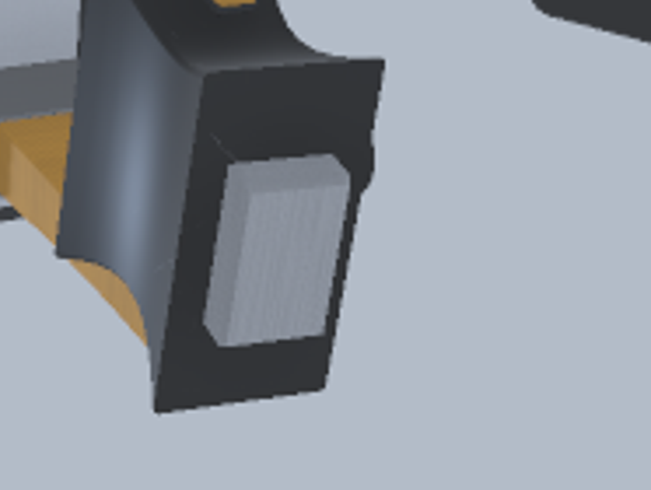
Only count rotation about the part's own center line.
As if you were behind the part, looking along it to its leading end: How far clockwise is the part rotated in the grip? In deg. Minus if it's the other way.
-4.2

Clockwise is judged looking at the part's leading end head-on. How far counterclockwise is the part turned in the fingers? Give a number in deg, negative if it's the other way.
-4.2

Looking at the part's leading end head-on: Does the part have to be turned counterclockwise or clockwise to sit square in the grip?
Counterclockwise
